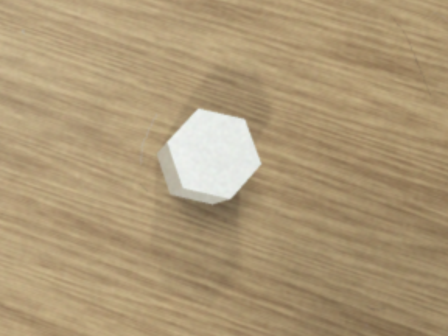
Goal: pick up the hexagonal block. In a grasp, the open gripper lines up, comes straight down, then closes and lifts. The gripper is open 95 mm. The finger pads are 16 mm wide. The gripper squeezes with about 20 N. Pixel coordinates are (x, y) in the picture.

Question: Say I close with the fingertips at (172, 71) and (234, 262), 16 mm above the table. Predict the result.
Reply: It's held firmly, and lifts cleanly.
